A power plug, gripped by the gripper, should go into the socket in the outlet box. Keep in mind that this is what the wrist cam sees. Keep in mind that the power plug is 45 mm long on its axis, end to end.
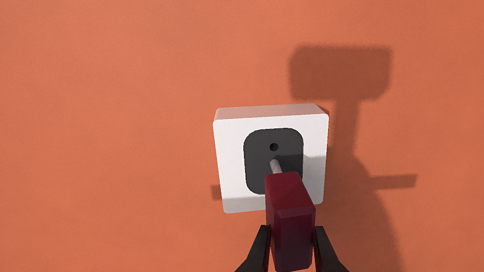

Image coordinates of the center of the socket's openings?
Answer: [274, 163]
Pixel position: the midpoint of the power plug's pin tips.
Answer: [274, 178]
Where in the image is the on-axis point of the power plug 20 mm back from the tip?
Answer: [281, 202]
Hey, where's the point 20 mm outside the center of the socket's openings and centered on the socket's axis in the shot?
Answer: [279, 182]
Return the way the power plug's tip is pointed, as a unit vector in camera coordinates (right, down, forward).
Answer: [-0.20, -0.44, 0.88]
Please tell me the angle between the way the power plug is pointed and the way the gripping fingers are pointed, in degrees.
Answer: 13
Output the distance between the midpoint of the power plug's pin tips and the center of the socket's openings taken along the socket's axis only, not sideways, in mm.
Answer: 7.4
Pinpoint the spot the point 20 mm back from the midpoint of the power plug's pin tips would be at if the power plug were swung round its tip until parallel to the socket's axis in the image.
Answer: [279, 201]
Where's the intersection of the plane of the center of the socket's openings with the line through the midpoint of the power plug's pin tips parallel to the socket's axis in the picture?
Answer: [272, 171]
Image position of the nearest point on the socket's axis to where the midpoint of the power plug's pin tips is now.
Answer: [276, 169]
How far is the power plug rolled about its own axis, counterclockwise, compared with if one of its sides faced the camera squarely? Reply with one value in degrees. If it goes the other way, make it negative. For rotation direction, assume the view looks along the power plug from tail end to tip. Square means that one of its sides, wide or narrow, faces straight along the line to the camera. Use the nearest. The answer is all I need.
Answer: -14
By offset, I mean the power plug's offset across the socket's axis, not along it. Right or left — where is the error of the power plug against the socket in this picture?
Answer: Left
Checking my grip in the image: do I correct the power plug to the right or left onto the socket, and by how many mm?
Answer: Right, 2.2 mm
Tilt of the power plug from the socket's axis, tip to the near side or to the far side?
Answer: near side
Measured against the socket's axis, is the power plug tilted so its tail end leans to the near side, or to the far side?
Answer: far side
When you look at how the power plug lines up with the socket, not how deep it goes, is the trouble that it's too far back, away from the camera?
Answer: Yes
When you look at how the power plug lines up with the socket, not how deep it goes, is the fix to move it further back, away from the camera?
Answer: No
